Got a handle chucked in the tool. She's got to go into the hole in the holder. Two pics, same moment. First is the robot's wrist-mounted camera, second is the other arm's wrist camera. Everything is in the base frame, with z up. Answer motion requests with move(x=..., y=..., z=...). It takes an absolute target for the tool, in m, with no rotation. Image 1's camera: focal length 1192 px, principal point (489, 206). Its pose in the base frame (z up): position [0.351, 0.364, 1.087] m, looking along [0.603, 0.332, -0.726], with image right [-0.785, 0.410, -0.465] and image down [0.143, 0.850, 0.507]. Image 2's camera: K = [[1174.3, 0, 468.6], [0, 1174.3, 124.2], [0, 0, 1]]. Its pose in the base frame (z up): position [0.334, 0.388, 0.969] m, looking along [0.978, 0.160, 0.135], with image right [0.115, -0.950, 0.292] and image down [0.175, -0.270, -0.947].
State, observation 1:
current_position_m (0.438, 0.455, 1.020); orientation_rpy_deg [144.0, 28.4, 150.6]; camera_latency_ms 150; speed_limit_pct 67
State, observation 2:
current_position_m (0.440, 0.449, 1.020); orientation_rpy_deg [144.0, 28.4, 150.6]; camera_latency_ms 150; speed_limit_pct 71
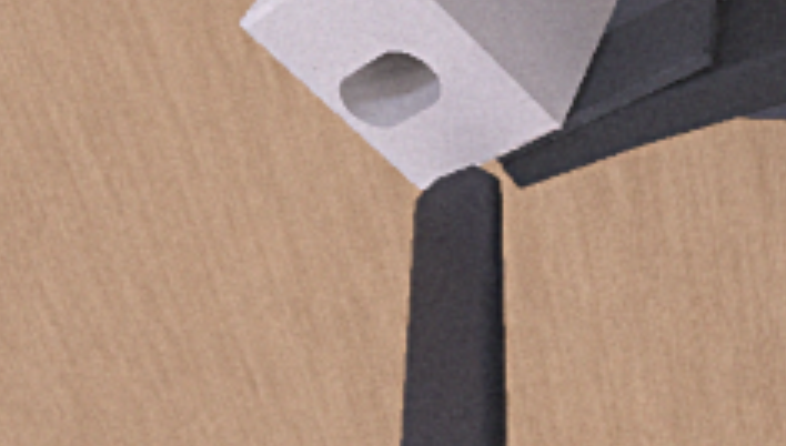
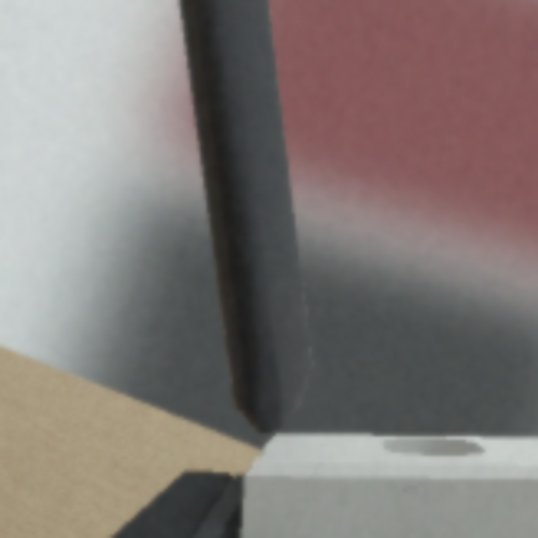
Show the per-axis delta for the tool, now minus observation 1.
(0.002, -0.006, 0.000)
